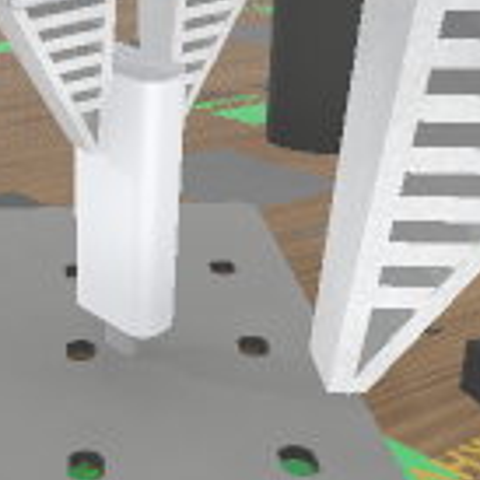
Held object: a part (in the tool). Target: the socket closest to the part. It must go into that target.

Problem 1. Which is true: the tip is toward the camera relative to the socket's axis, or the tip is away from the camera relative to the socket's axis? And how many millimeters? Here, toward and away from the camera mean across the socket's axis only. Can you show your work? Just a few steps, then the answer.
Tip at (123, 344), socket at (80, 350)
Gap along the axis ≈ 1.0 mm
Pushed straight in, it lands at (123, 348)
Its miss has a component of 1.4 px away from the camera
Scale that way ≈ 1.64 px/mm
Offset = 1.4 / 1.64 = 0.9 mm
Final answer: Away, 0.9 mm
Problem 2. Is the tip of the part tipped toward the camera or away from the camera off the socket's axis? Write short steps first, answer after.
If it were straight, the part would be seen about 65° from end-on
It's seen about 54° from end-on
Its top leans 65 - 54 = 11° toward the camera, so its tip points away from the camera
Final answer: Away
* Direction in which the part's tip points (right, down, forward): [0.02, 0.80, 0.60]
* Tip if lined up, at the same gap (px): (80, 346)
